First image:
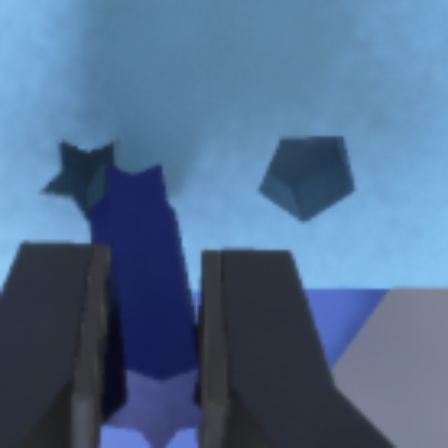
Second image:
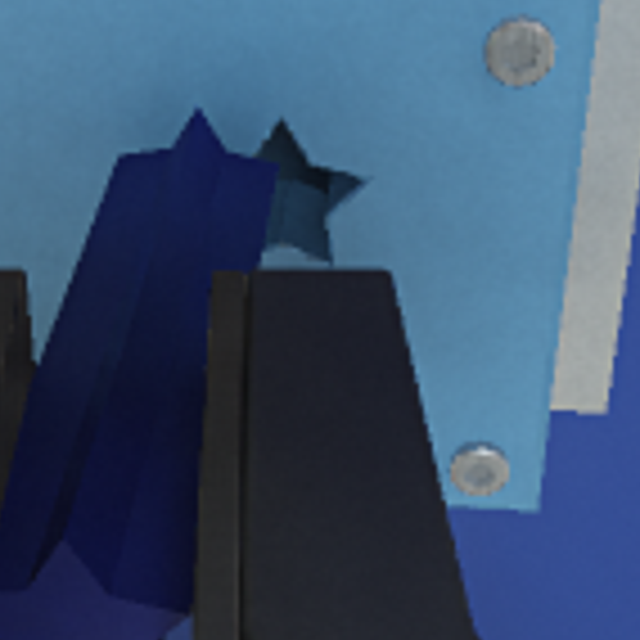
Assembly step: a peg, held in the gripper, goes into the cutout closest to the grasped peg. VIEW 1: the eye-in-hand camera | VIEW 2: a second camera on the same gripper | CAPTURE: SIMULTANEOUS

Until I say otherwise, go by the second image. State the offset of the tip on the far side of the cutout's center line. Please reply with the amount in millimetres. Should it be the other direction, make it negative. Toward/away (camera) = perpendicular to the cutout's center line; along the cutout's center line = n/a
-0.9
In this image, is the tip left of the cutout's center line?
Yes
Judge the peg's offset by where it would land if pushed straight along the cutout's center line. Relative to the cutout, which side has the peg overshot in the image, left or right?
Left
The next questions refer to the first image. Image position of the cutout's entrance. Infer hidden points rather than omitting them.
(88, 178)
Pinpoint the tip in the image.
(132, 197)
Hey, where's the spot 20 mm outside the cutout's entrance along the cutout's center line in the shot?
(92, 248)
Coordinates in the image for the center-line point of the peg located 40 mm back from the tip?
(153, 360)
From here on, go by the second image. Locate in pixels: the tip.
(199, 183)
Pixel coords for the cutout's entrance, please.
(280, 201)
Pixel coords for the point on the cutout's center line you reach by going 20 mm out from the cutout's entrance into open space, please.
(255, 343)
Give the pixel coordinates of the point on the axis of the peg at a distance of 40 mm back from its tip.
(103, 520)
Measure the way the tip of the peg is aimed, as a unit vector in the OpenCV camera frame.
[0.07, -0.56, 0.83]
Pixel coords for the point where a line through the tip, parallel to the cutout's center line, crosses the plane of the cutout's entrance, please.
(202, 172)
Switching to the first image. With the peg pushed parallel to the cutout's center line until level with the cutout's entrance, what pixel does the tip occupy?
(132, 192)
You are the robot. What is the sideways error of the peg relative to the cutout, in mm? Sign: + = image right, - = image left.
+5.8 mm
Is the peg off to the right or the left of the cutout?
It's off to the right.
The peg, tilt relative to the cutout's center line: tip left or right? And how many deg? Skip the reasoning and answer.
Left, 0.4 degrees
